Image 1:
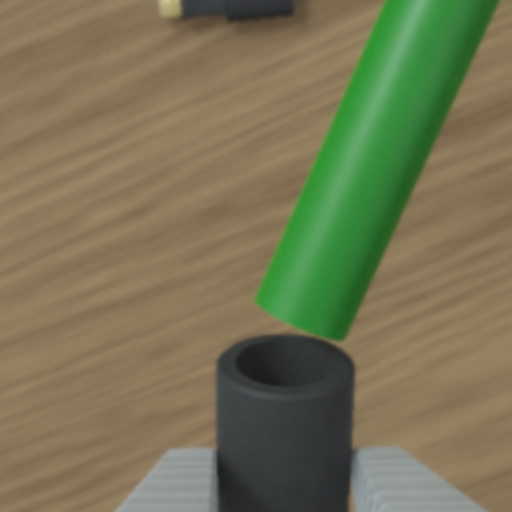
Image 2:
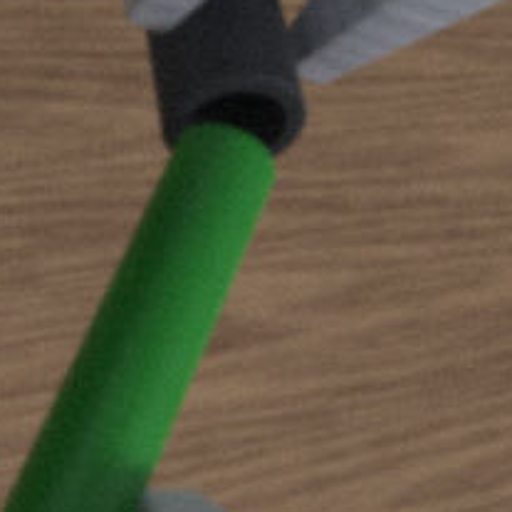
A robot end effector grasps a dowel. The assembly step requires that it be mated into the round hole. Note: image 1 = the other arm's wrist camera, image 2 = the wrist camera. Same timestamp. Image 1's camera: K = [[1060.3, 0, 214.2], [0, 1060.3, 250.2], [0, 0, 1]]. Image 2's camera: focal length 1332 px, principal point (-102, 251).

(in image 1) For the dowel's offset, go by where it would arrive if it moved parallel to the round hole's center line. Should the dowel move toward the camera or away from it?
toward
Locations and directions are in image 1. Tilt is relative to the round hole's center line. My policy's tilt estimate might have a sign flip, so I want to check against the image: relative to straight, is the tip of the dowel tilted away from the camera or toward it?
The tip is tilted toward the camera.
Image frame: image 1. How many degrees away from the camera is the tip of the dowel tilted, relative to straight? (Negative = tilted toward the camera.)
-13°
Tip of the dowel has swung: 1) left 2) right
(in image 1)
1
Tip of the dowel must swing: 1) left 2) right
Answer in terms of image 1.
2
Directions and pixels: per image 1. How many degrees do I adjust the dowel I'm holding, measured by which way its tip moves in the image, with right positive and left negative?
22°
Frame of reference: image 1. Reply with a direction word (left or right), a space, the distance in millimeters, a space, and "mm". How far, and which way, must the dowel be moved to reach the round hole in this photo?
left 1.4 mm
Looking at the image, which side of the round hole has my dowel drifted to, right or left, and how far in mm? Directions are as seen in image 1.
Right, 1.4 mm
